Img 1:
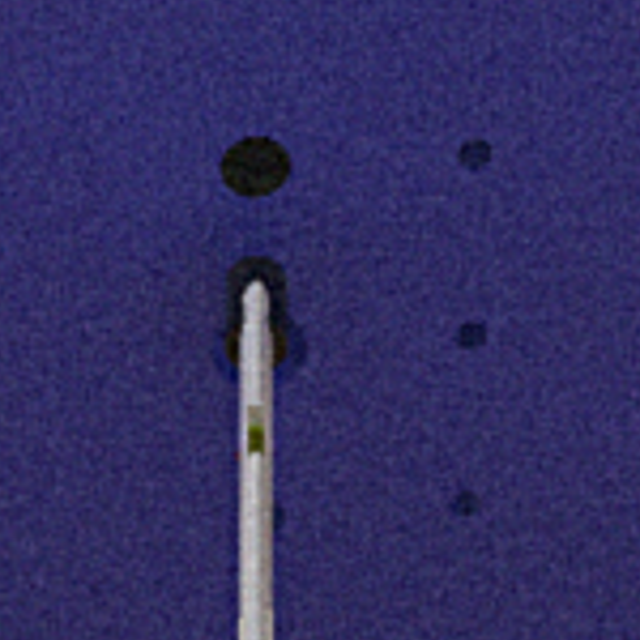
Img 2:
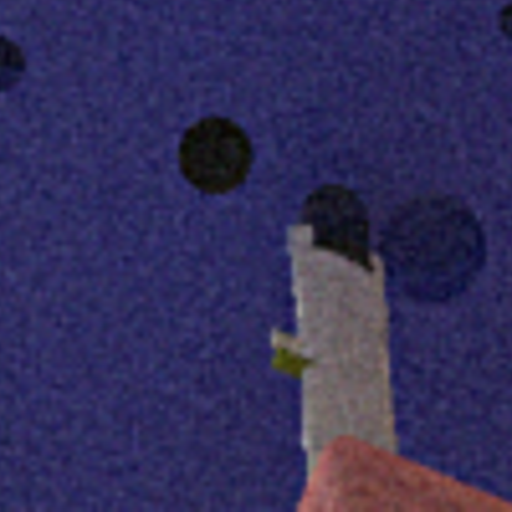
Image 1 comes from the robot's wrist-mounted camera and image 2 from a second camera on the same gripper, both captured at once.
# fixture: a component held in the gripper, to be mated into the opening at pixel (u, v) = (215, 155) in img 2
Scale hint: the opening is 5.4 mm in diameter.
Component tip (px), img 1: (256, 279)
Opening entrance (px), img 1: (255, 167)
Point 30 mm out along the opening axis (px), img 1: (293, 421)
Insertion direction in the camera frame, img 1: [-0.08, -0.41, 0.91]
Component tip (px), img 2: (333, 216)
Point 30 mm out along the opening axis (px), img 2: (212, 334)
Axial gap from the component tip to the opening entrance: 1 mm
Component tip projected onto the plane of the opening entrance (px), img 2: (332, 208)
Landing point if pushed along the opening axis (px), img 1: (254, 268)
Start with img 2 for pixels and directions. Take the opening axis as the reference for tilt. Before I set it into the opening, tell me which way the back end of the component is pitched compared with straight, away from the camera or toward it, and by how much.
Away from the camera by 4.9°
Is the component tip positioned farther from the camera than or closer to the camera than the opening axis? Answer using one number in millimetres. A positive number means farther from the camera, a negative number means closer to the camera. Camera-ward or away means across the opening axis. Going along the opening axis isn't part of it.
4
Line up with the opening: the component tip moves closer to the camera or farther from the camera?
Closer
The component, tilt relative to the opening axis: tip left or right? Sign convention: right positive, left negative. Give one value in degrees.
0.3
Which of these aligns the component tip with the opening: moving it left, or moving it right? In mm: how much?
Left, 8 mm
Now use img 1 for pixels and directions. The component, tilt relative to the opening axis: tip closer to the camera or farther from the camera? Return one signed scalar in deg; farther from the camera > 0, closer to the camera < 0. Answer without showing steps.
-1.3
